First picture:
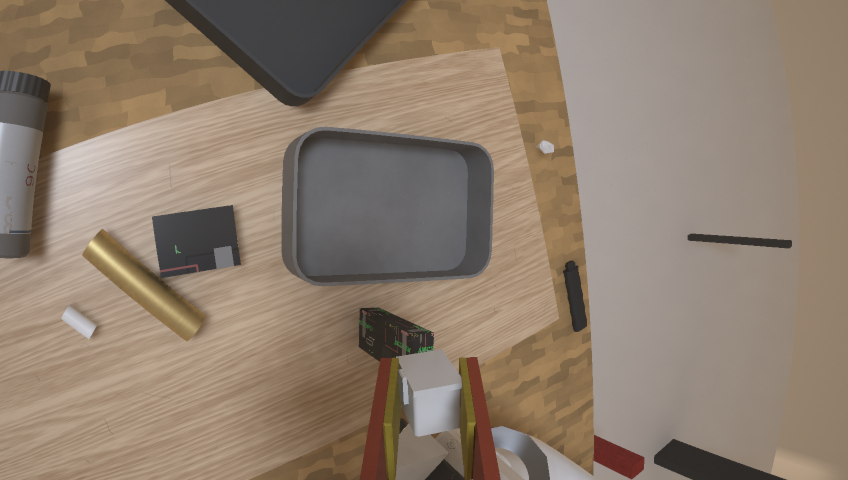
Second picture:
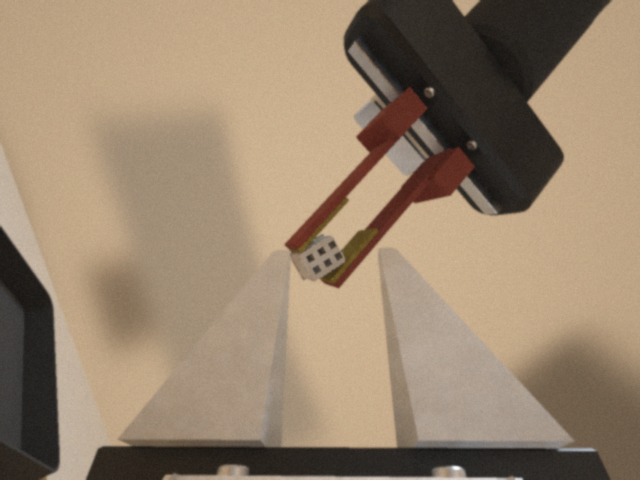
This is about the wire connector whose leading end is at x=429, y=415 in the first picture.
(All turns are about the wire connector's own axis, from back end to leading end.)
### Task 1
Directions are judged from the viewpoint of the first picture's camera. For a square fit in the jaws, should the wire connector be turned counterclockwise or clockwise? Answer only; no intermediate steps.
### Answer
Clockwise
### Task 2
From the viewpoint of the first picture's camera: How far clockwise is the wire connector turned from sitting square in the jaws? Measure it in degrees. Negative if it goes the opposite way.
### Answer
-16.6
